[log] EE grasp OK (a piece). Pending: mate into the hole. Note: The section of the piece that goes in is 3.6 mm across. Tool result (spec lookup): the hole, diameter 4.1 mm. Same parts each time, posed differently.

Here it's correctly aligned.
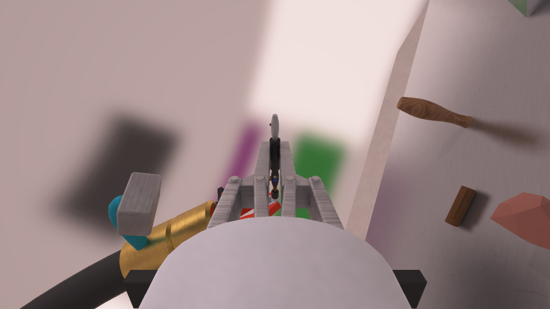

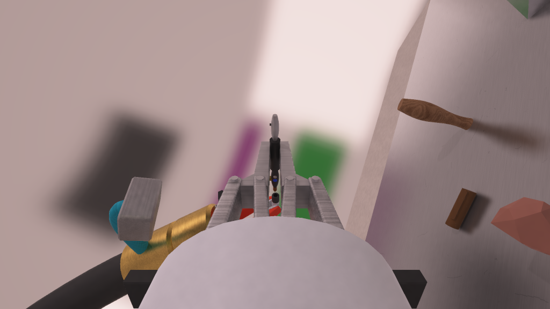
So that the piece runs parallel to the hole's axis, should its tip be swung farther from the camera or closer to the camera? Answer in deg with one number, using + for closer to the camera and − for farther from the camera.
-0.3
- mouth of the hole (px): [275, 195]

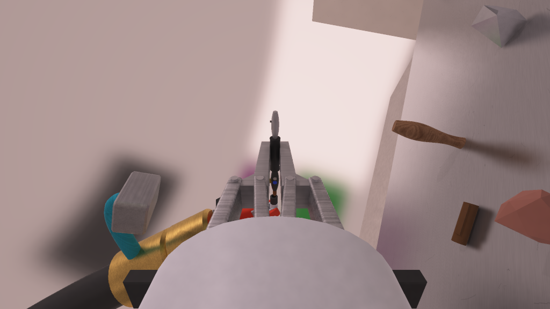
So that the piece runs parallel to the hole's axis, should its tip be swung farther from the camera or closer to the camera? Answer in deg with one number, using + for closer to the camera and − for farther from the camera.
2.8
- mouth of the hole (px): [273, 196]

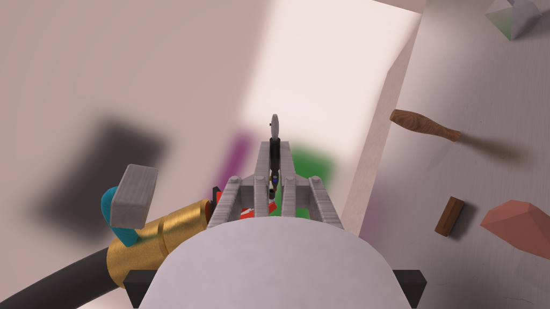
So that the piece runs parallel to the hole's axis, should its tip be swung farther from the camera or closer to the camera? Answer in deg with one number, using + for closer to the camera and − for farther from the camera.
2.9
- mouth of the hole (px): [271, 191]

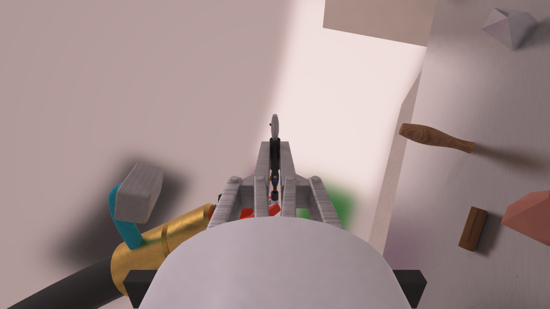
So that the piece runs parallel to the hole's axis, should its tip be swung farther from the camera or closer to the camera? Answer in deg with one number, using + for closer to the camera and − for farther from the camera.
11.4
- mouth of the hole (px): [274, 192]

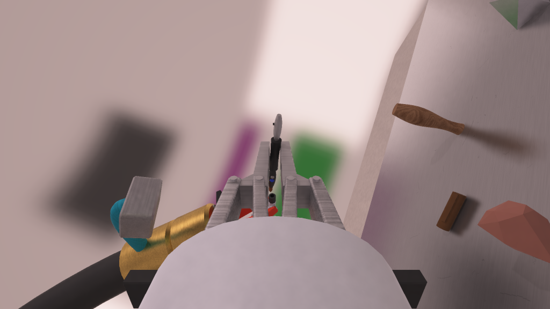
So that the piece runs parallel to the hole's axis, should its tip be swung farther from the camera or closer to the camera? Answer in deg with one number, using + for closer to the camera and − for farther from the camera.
-0.7
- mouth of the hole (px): [272, 195]
